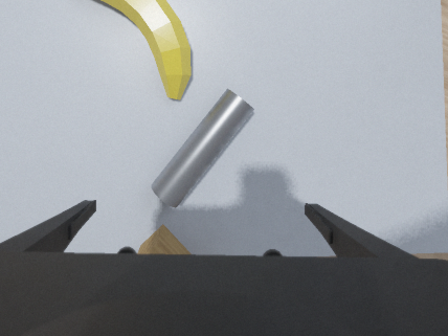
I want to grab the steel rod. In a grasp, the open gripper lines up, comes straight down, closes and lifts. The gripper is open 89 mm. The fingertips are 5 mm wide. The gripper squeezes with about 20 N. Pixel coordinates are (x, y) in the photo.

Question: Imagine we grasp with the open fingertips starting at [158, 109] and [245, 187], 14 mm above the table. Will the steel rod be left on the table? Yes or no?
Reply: No
